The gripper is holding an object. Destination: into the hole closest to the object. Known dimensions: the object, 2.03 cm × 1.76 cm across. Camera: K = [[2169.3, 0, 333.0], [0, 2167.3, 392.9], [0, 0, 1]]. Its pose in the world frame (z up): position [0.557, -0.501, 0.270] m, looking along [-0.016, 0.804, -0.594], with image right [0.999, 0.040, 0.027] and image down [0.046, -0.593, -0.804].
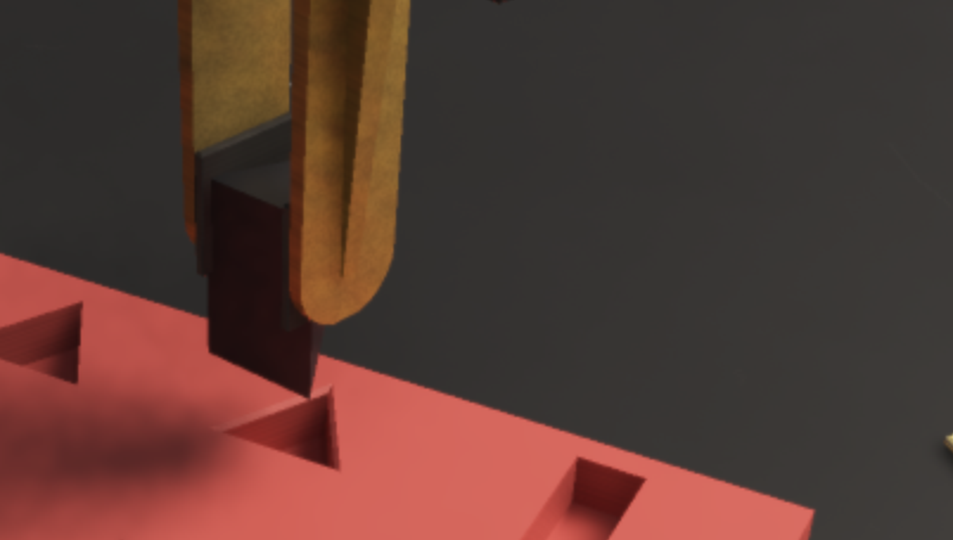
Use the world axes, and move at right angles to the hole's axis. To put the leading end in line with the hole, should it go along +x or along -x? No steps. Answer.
+x
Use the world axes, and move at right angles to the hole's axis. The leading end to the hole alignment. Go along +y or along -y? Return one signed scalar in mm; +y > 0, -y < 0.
1.7
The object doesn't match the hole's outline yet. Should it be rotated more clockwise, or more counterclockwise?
It should be rotated more counterclockwise.
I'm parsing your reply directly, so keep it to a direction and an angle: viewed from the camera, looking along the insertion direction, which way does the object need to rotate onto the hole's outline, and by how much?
counterclockwise 10°
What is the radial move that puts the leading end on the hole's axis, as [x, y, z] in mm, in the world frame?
[2.3, 1.7, 0.0]
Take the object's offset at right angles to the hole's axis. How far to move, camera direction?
1.6 mm away from the camera.
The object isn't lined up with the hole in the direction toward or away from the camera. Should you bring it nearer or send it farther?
Farther
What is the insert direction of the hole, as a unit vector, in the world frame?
[0.00, 0.00, -1.00]
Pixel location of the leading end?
[280, 359]
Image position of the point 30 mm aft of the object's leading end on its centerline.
[283, 197]
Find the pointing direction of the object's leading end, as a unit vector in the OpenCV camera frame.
[-0.03, 0.80, 0.59]
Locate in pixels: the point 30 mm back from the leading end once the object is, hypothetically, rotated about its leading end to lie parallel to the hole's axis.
[283, 197]
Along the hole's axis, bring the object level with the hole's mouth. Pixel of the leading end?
[279, 432]
